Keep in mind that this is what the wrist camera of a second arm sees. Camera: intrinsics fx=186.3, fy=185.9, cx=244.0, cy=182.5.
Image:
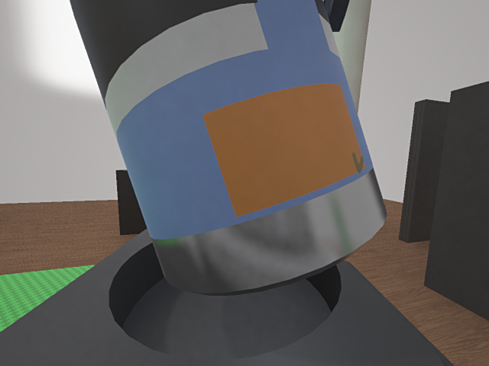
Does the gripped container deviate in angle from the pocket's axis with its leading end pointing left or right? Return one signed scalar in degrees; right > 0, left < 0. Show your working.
Leading end at [268, 230]
50 mm back along its center line: [219, 80]
If it were straight, that would be at [269, 64]
The difference has a component of 50.9 px left
At about 3.33 px/mm, that's 50.9 / 3.33 = 15.3 mm
Its tail end leans asin(15.3 / 50) = 18° that way, so its leading end points right
Answer: 18
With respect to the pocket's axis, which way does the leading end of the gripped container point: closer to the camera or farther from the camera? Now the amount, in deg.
5° closer
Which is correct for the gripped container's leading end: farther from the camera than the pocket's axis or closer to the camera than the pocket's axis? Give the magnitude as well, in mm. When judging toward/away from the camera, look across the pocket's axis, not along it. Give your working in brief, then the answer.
Leading end at [268, 230], pocket at [230, 255]
Gap along the axis ≈ 9.6 mm
Pushed straight in, it lands at [268, 259]
Its miss has a component of 3.5 px closer to the camera
Scale that way ≈ 1.54 px/mm
Offset = 3.5 / 1.54 = 2.3 mm
Answer: 2.3 mm closer
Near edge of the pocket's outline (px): [210, 360]
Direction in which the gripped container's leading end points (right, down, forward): [0.31, 0.95, 0.03]
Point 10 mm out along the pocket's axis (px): [229, 227]
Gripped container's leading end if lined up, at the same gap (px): [229, 228]
